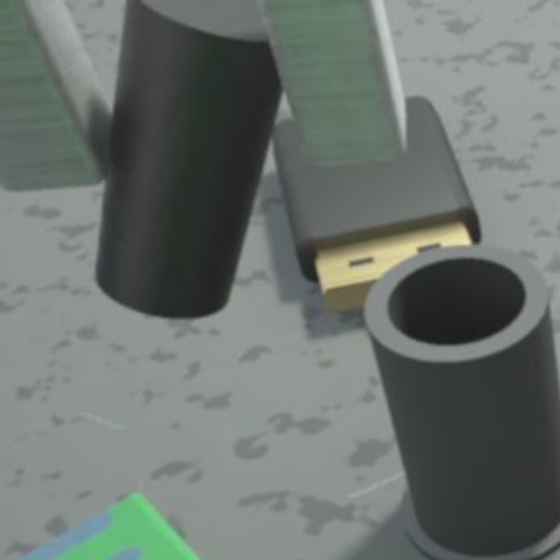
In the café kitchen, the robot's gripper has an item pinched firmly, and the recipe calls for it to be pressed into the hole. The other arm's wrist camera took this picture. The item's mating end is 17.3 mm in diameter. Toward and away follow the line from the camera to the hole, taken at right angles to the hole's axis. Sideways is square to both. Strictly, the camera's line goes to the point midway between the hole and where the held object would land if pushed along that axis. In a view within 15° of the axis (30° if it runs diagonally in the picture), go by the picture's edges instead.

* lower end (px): (163, 284)
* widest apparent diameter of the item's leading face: 136 px
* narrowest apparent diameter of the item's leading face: 64 px
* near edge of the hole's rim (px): (474, 342)
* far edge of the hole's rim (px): (441, 260)
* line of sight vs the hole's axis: 51°
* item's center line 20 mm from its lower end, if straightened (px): (112, 151)
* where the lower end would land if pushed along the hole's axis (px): (175, 315)
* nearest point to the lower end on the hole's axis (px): (451, 269)
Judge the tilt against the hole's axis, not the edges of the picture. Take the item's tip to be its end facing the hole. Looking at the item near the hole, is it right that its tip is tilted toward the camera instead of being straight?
Yes
